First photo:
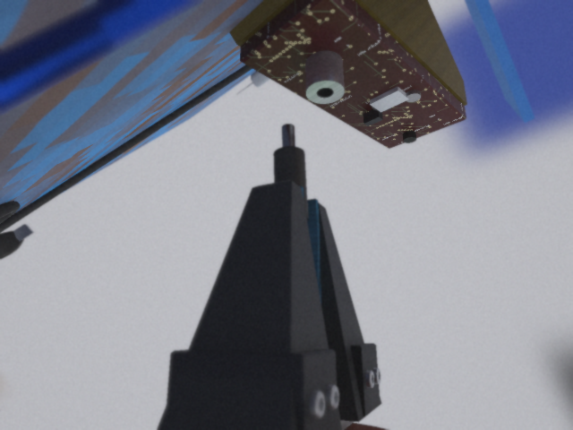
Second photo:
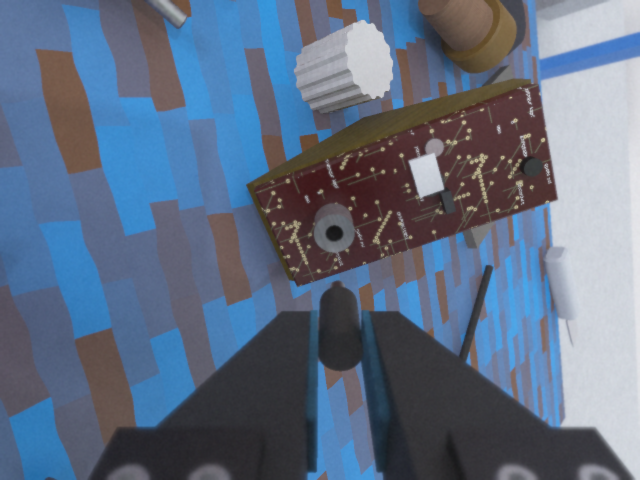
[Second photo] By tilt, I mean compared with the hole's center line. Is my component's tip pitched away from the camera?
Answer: Yes.
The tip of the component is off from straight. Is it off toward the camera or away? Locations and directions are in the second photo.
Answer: away
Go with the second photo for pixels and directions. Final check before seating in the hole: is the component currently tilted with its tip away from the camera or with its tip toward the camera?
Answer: It is tilted with its tip 2.5° away from the camera.
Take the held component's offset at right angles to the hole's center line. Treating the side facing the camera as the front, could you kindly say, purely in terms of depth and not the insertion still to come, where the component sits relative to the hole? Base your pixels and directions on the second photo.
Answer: Behind it
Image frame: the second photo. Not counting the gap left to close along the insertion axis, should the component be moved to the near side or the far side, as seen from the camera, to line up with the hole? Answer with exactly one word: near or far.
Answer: near
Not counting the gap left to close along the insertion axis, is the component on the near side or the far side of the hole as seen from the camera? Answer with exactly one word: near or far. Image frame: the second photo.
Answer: far
